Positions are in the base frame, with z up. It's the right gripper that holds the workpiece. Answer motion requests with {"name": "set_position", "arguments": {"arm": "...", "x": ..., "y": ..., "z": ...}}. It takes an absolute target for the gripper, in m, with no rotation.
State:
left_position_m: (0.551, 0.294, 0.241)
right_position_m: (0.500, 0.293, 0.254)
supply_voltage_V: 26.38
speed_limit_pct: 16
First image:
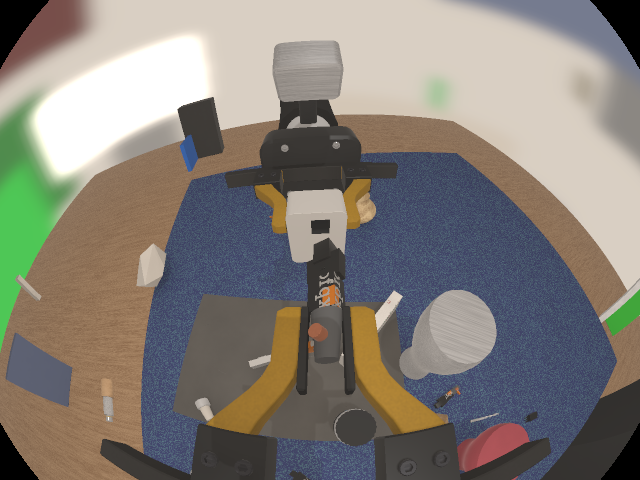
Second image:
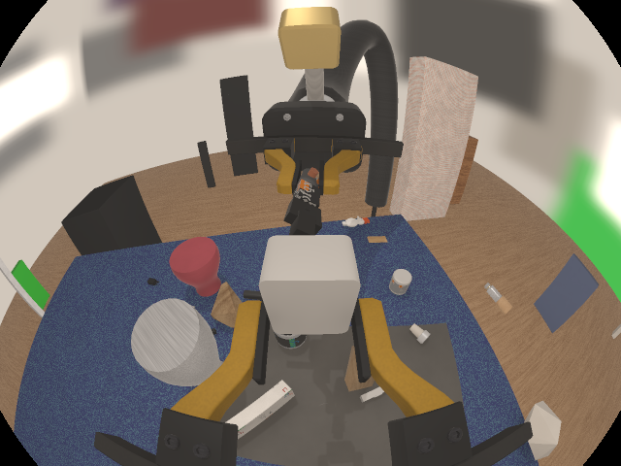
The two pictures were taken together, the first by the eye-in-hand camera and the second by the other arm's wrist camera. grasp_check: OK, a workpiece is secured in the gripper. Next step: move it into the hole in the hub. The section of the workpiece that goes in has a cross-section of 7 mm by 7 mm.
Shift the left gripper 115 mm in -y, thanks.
{"name": "set_position", "arguments": {"arm": "left", "x": 0.551, "y": 0.179, "z": 0.241}}
